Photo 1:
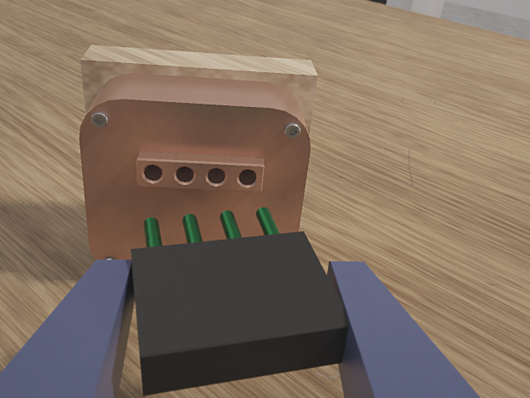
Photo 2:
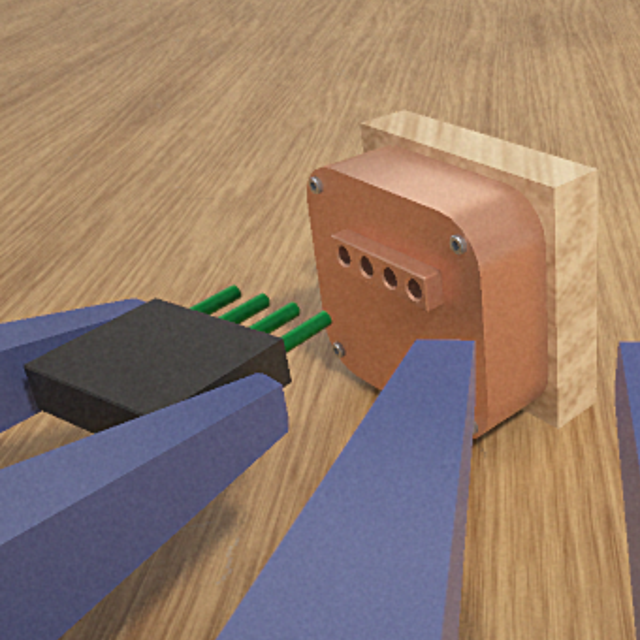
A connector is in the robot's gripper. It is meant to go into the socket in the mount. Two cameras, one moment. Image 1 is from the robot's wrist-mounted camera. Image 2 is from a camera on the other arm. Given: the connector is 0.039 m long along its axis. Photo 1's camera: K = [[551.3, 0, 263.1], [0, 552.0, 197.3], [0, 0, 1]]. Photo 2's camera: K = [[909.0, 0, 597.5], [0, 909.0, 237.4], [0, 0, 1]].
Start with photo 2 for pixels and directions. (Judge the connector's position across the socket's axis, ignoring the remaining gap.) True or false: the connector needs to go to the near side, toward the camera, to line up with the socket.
False

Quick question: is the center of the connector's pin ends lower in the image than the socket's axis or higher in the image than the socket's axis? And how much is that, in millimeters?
Higher, 1.9 mm

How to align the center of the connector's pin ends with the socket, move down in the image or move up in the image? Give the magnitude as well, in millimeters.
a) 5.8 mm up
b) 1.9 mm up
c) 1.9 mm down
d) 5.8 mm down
c

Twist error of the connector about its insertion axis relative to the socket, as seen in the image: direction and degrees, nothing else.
counterclockwise 1.9°

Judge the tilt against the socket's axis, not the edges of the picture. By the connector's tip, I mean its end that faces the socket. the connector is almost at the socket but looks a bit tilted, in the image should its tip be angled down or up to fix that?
its tip should be angled down.

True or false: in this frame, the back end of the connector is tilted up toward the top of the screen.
False

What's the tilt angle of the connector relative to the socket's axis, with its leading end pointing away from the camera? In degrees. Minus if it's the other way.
+9.0

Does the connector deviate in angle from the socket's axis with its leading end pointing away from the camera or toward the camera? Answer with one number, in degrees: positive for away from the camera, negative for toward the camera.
+9.0

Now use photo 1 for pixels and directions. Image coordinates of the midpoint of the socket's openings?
(200, 176)

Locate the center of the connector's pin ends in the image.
(208, 218)

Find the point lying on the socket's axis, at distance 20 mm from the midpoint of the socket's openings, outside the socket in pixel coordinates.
(197, 219)

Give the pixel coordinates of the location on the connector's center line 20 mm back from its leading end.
(226, 279)

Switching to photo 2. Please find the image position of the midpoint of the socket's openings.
(376, 272)

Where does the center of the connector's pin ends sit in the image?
(279, 304)

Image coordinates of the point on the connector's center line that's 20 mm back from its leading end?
(193, 355)

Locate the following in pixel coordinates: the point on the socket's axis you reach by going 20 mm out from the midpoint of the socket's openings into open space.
(296, 307)

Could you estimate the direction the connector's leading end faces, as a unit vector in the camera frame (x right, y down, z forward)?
[0.48, -0.39, 0.79]

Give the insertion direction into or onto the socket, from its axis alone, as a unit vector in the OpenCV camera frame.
[0.64, -0.33, 0.70]

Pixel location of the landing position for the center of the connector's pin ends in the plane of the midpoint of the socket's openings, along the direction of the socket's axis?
(382, 260)

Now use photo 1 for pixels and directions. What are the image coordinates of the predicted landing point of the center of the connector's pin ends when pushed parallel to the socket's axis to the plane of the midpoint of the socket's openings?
(210, 163)

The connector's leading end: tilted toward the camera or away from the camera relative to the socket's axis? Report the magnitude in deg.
Toward, 0.4°
